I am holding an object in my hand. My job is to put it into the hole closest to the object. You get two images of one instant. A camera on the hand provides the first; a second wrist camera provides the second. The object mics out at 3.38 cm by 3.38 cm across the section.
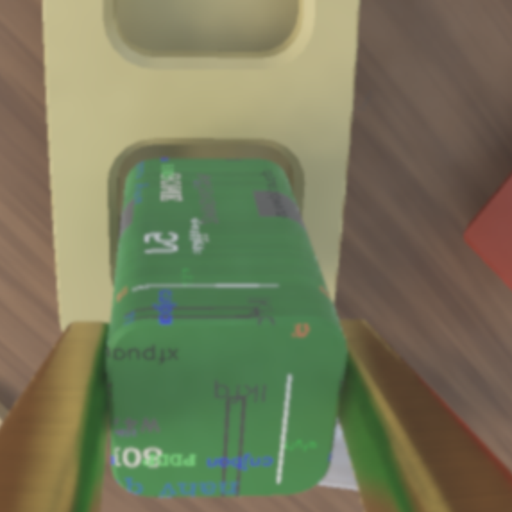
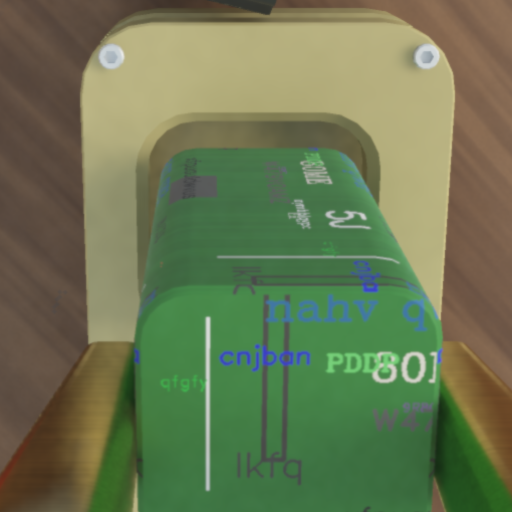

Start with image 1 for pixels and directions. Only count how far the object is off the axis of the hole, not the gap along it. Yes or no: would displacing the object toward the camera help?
No
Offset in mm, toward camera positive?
1.1 mm
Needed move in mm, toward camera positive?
-1.1 mm
